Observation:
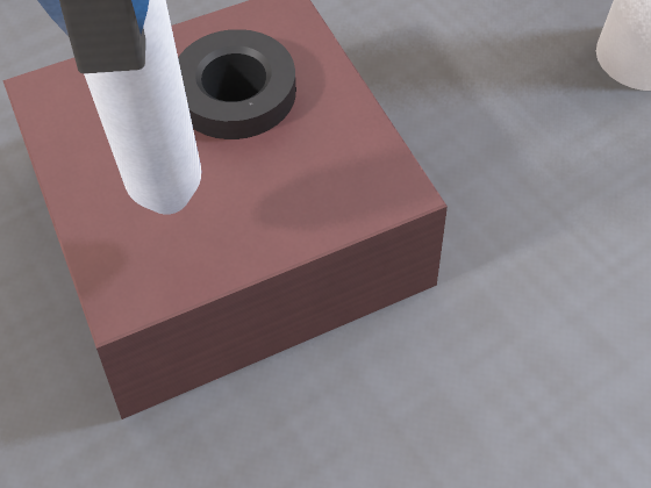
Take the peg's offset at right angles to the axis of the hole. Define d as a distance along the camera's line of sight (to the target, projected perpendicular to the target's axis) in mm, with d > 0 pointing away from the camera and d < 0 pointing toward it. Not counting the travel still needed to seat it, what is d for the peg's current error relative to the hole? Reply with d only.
-36.9
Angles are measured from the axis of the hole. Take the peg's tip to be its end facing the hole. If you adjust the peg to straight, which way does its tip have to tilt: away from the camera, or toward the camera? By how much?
Toward the camera, 11 degrees
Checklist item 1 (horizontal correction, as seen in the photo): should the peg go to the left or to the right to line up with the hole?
Right
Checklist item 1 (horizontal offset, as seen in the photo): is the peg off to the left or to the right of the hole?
Left
